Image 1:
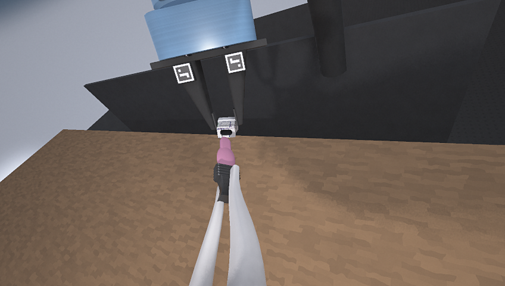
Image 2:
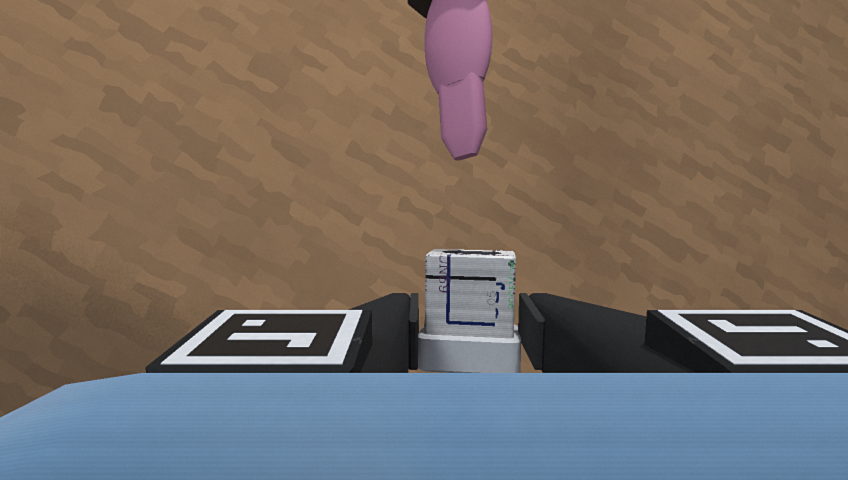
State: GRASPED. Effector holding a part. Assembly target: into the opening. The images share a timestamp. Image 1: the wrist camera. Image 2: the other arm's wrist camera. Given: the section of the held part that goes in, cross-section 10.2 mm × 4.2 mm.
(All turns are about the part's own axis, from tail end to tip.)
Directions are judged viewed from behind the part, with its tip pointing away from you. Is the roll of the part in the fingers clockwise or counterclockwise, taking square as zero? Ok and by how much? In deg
Counterclockwise, 12°
